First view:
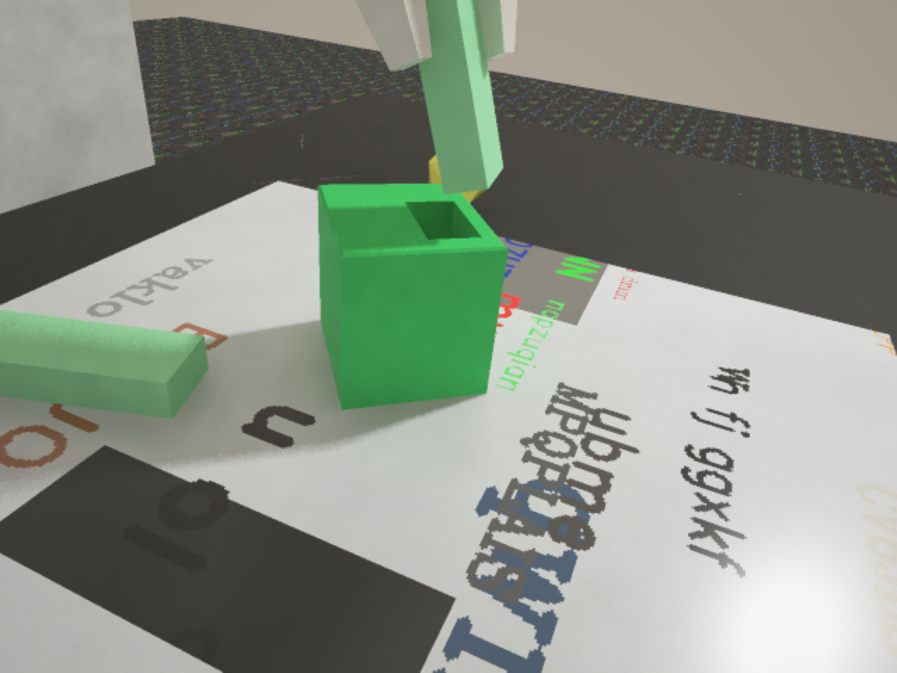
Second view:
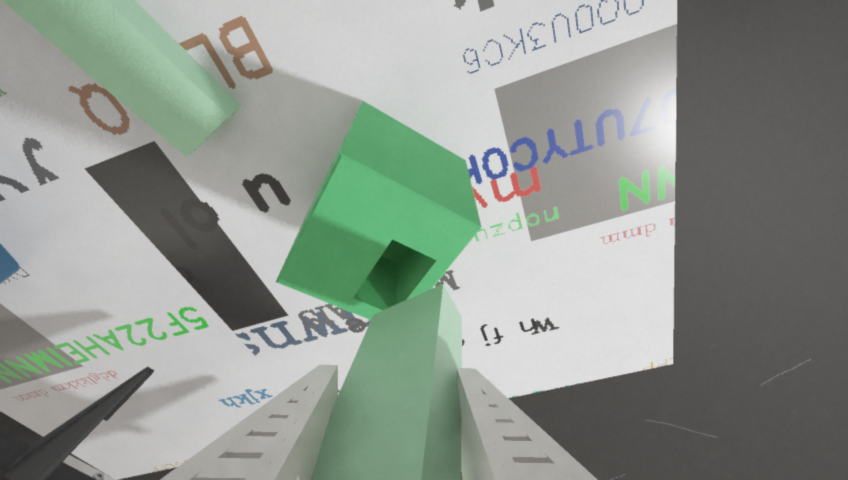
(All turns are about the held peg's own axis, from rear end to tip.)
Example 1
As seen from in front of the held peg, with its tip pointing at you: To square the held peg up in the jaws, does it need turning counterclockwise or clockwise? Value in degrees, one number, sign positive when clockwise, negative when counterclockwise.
-31

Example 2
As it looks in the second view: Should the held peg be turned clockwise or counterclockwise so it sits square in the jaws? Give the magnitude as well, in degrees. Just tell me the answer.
31° clockwise

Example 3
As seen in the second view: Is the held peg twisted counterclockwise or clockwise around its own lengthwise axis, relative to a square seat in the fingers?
counterclockwise
